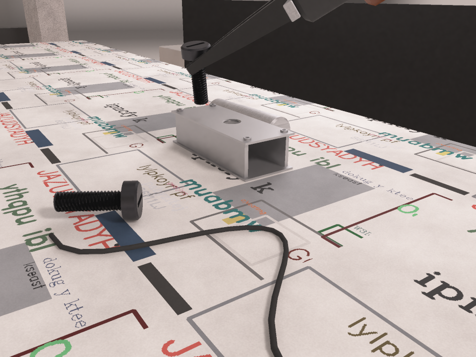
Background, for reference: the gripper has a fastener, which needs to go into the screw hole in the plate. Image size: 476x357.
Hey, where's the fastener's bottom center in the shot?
(201, 102)

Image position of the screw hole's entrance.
(231, 121)

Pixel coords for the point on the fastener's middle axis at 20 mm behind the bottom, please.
(198, 78)

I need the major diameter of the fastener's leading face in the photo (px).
14

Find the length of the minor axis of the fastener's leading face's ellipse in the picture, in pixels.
6

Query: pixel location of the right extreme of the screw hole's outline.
(240, 121)

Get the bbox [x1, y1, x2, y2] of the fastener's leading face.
[194, 99, 208, 105]

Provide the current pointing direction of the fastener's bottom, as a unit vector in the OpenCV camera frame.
[0.05, 0.83, 0.56]

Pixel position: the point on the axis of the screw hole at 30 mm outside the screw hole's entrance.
(231, 83)

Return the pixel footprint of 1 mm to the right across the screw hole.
1.3

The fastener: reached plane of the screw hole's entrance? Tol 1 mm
No

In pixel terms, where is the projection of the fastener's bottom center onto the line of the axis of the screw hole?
(231, 107)

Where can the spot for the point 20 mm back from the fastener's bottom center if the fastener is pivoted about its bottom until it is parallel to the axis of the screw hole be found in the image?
(200, 77)

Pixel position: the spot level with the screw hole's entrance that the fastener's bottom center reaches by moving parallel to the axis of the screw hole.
(201, 115)

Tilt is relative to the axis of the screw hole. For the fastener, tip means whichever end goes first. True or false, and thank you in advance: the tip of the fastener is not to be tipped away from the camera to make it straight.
True

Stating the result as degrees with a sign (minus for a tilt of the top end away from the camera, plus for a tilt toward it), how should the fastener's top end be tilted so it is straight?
-11°

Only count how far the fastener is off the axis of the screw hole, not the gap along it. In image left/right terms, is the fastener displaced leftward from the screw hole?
Yes

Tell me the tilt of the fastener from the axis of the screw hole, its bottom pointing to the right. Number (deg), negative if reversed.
3

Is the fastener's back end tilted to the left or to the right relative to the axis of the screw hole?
Left

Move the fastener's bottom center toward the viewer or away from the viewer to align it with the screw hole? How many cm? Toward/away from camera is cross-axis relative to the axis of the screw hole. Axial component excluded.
Can't tell exactly from this view: probably between 2.5 cm toward and 1.2 cm toward. A closer look or another angle would help.
